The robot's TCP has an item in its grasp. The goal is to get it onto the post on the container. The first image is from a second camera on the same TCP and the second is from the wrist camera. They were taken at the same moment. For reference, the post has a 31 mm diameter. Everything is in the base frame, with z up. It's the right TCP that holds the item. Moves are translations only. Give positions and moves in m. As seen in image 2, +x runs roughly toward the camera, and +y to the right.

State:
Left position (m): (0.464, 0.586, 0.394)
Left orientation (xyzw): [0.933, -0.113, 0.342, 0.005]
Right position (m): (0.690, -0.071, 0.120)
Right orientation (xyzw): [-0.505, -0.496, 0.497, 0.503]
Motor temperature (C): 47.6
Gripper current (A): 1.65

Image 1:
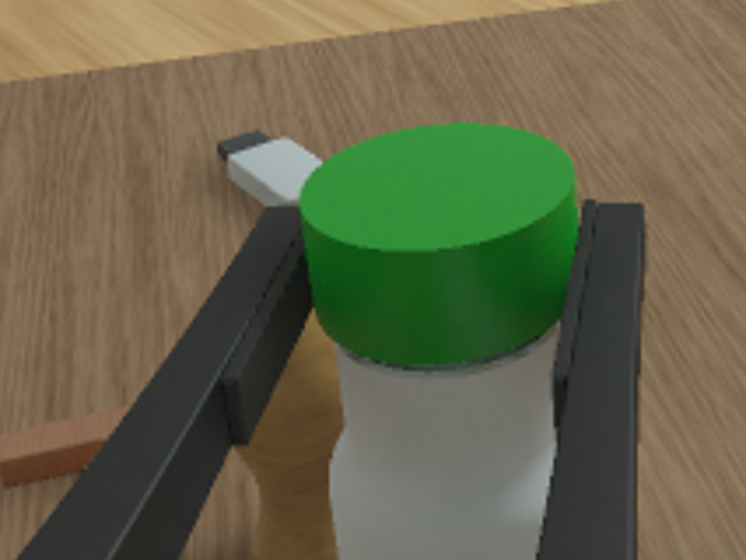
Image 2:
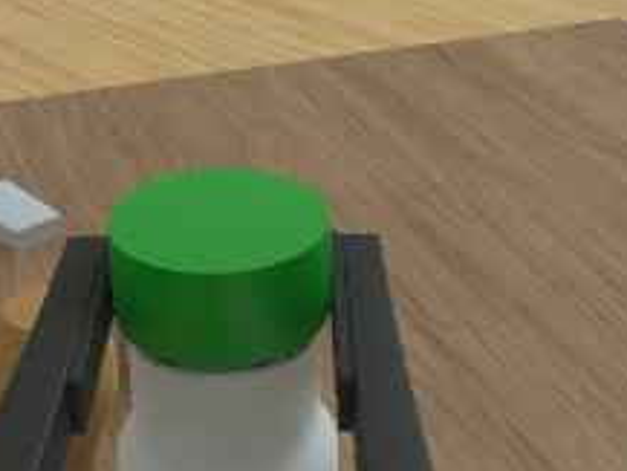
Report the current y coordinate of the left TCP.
0.586

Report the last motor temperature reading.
47.6 C

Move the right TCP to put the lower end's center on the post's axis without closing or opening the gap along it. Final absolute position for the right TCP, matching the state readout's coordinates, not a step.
(0.690, -0.071, 0.120)

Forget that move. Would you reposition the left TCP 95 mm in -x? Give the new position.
(0.369, 0.586, 0.394)
